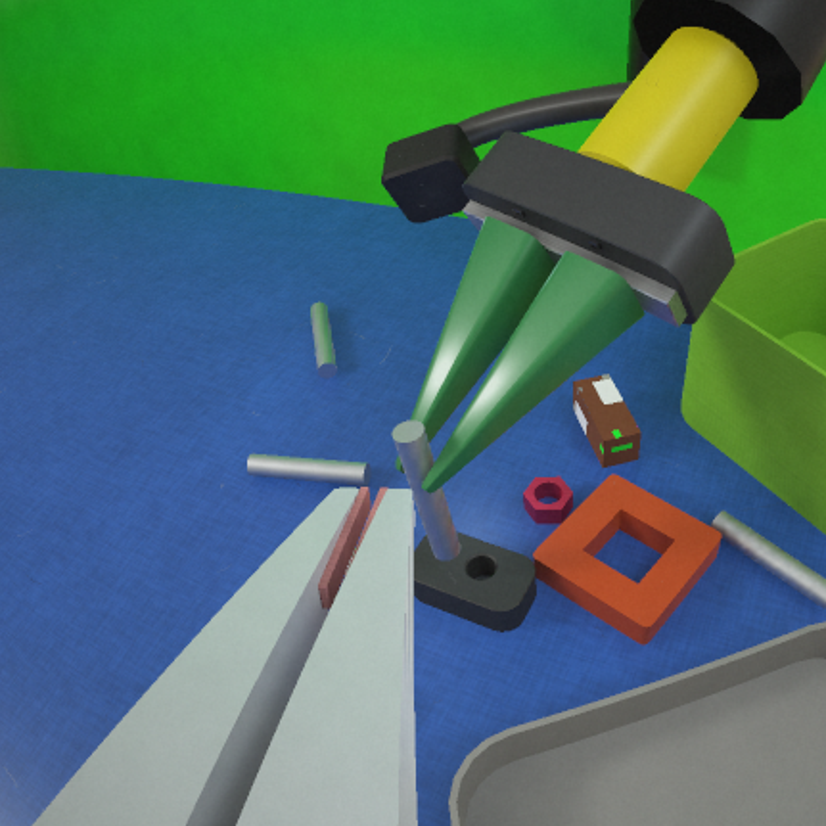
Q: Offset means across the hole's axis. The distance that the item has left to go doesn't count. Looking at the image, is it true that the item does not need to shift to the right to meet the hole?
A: No
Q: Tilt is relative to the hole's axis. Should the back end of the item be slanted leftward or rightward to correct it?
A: It should be slanted rightward.
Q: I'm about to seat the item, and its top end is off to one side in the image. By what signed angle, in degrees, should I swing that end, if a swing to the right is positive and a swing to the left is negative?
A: 5°
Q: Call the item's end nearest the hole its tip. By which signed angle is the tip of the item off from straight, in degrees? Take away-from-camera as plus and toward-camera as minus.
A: -3°
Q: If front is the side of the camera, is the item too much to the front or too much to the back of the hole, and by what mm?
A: Too much to the front, 1.7 mm.
